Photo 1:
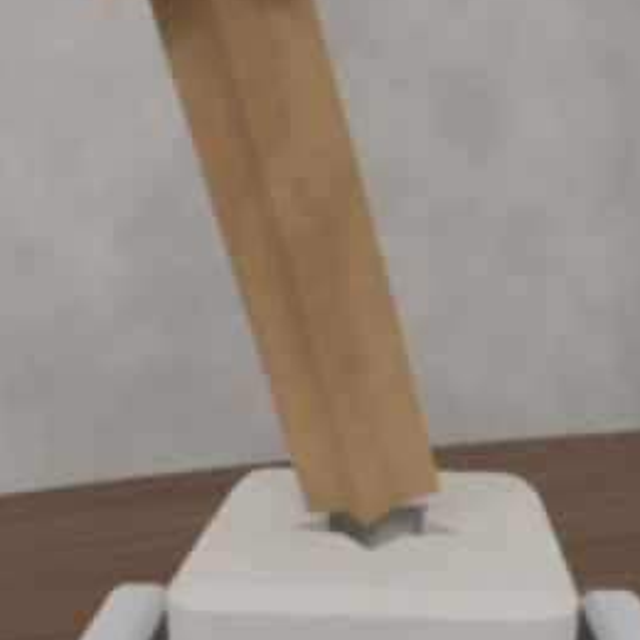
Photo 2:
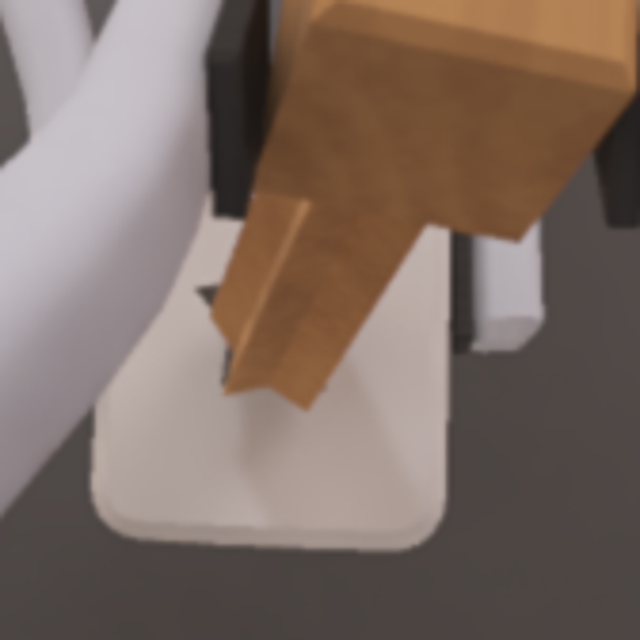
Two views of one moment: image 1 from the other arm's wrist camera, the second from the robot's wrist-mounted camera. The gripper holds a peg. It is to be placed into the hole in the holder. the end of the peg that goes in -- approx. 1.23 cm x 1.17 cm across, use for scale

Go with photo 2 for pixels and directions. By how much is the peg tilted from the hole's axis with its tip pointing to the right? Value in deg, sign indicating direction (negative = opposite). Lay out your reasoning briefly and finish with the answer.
Tip at (273, 349)
50 mm back along its center line: (406, 85)
If it were straight, that would be at (195, 233)
The difference has a component of 205.2 px to the right
At about 16.86 px/mm, that's 205.2 / 16.86 = 12.2 mm
Its tail end leans asin(12.2 / 50) = 14° that way, so its tip points to the left
So: -14
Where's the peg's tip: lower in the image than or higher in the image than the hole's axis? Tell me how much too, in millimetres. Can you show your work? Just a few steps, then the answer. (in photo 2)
Tip at (273, 349), hole at (276, 318)
Gap along the axis ≈ 1.9 mm
Pushed straight in, it lands at (275, 352)
Its miss has a component of 34.3 px toward the bottom of the picture
Scale that way ≈ 10.94 px/mm
Offset = 34.3 / 10.94 = 3.1 mm
So: Lower, 3.1 mm
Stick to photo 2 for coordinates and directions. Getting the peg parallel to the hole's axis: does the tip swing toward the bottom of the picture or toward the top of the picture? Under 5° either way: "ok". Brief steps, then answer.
Tip at (273, 349)
50 mm back along its center line: (406, 85)
If it were straight, that would be at (195, 233)
The difference has a component of 159.9 px toward the top of the picture
At about 16.35 px/mm, that's 159.9 / 16.35 = 9.8 mm
Its tail end leans asin(9.8 / 50) = 11° that way, so its tip points toward the bottom of the picture
So: Up
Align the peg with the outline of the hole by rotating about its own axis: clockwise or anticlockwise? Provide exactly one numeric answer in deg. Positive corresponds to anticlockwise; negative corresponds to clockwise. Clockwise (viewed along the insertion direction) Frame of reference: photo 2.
6
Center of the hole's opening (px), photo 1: (374, 522)
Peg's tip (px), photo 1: (376, 491)
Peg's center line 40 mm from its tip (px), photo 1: (252, 53)
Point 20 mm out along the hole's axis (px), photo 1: (377, 295)
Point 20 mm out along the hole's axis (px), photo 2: (253, 278)
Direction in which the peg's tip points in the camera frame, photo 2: [-0.24, 0.51, 0.83]
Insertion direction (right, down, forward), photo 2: [0.00, 0.34, 0.94]
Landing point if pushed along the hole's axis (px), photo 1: (375, 512)
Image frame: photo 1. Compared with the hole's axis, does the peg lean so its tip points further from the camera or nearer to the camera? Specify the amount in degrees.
Further, 11°
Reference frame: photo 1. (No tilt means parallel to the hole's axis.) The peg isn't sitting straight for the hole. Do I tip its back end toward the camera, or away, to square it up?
Away
